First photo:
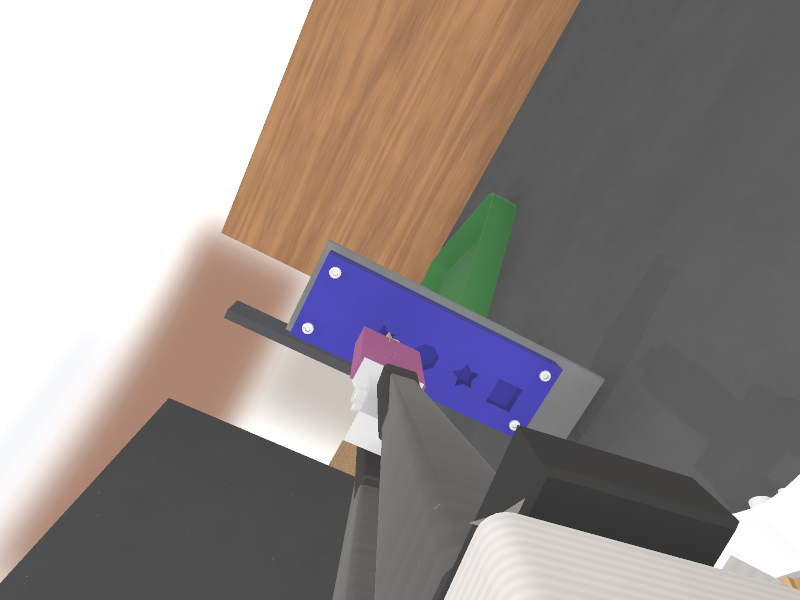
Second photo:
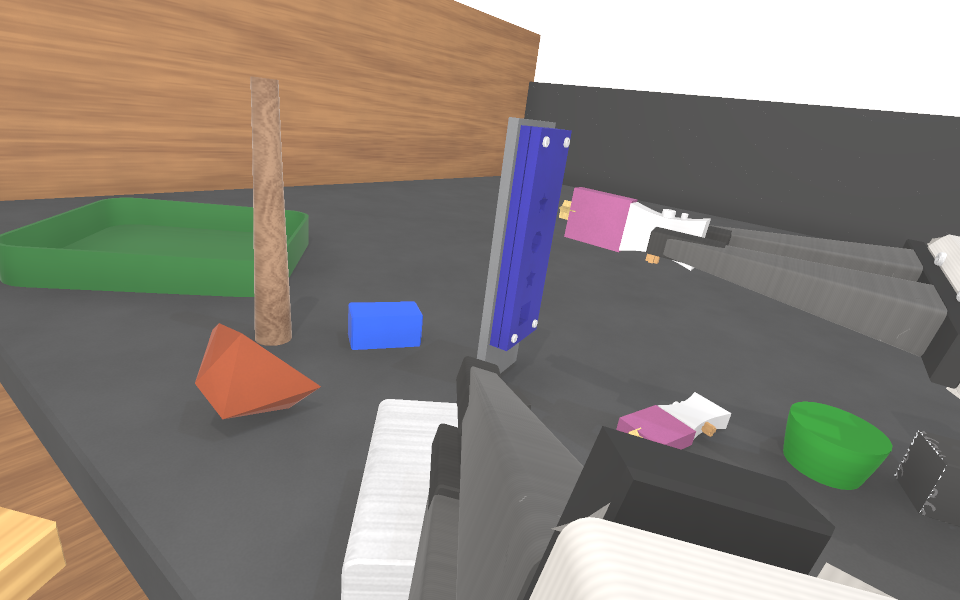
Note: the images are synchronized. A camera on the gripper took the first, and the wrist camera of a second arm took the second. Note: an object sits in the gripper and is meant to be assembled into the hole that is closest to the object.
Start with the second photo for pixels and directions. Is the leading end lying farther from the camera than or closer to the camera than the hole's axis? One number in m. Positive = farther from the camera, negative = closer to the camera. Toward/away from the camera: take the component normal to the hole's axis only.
0.0021
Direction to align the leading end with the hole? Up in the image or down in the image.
Up
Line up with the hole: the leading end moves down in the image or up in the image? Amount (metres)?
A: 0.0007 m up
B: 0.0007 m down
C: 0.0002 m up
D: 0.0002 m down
A
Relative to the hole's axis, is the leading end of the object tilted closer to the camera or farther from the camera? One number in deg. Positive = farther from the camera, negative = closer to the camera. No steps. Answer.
4
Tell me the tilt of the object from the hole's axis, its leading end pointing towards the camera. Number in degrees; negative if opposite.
-4
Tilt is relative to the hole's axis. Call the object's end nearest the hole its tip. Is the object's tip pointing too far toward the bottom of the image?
No
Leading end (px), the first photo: (387,342)
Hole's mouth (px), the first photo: (382,337)
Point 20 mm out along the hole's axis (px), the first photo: (382,355)
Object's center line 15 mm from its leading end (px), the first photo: (387,359)
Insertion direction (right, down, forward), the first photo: [-0.04, -0.24, 0.97]
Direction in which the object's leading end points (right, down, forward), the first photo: [-0.03, -0.31, 0.95]
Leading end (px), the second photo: (562,209)
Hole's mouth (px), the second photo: (543,203)
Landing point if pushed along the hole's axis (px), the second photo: (544,205)
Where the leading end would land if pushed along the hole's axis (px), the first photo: (387,334)
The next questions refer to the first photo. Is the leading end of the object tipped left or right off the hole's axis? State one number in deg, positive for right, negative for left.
1
